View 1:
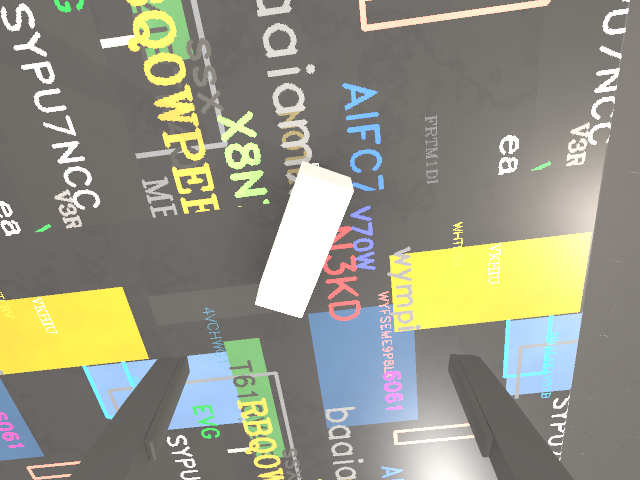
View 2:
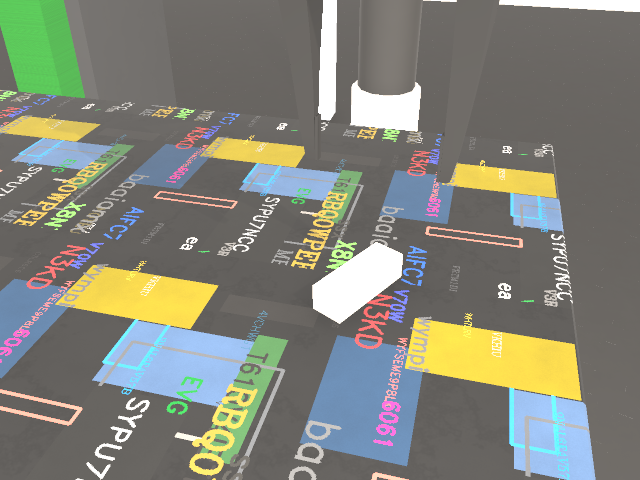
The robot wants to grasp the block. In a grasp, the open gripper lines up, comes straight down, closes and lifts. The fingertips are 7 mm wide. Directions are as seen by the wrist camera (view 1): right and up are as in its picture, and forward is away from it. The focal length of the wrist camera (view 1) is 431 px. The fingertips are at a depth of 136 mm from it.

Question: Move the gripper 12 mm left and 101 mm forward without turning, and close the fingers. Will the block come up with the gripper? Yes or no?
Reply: No

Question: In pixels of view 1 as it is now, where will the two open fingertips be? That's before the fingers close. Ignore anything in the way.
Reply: (222, 310) and (371, 309)

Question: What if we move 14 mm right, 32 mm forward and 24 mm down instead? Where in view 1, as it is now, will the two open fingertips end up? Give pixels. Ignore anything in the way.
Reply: (250, 401) and (459, 400)

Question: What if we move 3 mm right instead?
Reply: (199, 363) and (458, 361)

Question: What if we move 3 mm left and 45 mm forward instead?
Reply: (213, 332) and (409, 331)

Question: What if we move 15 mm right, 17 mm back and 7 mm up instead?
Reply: (224, 353) and (520, 351)

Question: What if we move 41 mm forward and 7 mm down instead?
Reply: (219, 351) and (418, 349)

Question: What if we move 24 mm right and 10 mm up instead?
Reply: (264, 332) and (523, 330)

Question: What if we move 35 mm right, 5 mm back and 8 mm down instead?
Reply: (300, 393) and (569, 391)

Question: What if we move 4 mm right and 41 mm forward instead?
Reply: (229, 334) and (428, 333)
